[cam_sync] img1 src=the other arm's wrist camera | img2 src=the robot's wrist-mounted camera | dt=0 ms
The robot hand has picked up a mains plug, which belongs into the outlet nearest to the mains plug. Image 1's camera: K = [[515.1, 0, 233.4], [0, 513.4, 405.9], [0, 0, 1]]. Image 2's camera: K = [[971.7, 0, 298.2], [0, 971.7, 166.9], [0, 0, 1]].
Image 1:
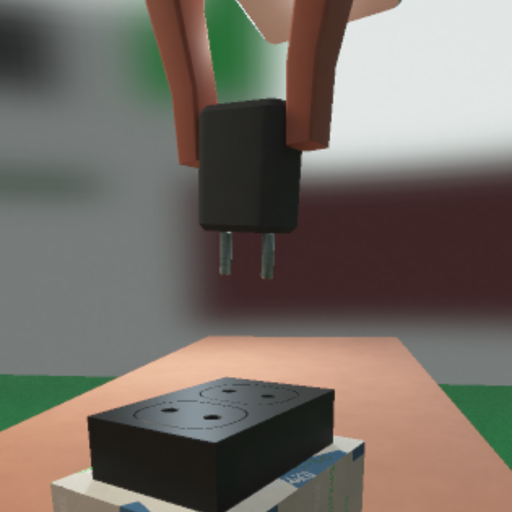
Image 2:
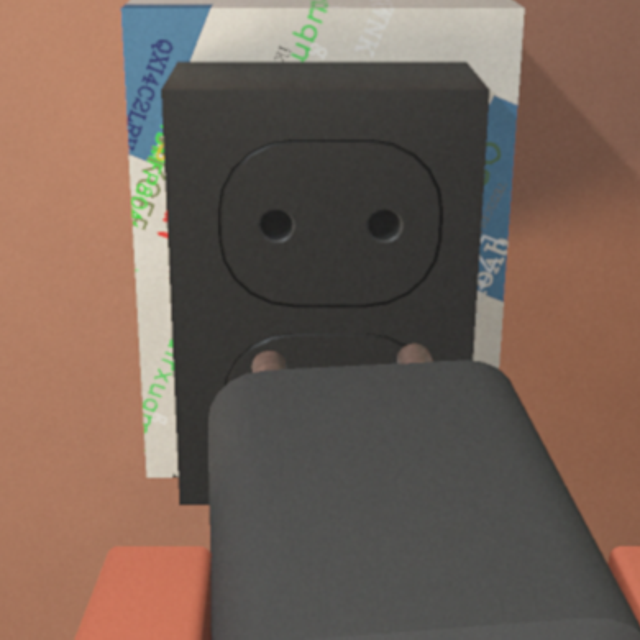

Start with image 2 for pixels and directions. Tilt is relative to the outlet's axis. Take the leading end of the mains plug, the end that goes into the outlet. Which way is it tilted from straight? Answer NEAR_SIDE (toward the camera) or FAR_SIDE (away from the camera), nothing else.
NEAR_SIDE

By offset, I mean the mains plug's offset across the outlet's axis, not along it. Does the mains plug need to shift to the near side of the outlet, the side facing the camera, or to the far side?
near

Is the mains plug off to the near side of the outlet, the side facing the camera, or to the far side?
far

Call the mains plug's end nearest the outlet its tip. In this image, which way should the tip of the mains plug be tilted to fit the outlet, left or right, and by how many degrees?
Right, 5 degrees
